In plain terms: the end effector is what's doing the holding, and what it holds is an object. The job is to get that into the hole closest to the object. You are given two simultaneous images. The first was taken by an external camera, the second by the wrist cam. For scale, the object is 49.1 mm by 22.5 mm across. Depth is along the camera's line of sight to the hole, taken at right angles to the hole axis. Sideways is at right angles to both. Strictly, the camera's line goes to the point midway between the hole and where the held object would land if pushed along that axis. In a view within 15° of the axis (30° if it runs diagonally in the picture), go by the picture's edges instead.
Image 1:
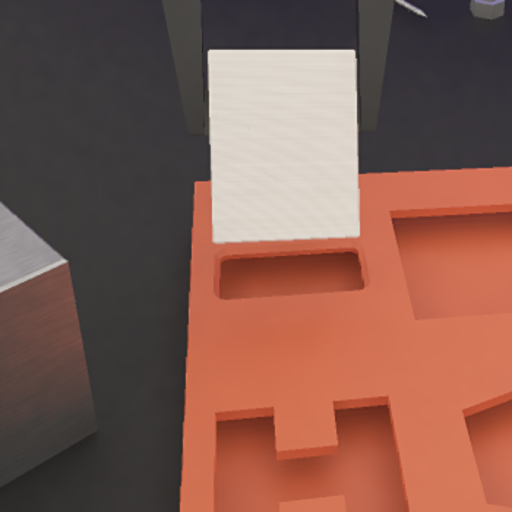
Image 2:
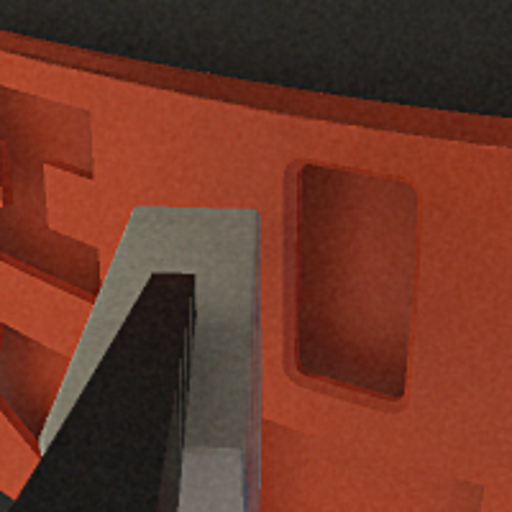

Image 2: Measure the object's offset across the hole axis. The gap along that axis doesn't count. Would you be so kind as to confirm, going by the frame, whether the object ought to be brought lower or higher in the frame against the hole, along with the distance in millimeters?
Lower, 13.7 mm
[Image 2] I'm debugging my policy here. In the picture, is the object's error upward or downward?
Upward
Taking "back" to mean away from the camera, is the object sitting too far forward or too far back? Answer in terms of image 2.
too far back
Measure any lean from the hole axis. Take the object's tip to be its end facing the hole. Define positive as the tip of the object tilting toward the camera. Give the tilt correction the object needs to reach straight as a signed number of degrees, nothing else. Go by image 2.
21
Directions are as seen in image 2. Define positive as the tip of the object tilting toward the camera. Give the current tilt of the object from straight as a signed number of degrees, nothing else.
-21
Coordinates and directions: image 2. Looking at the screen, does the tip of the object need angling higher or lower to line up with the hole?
Lower
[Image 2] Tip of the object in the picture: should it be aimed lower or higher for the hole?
lower
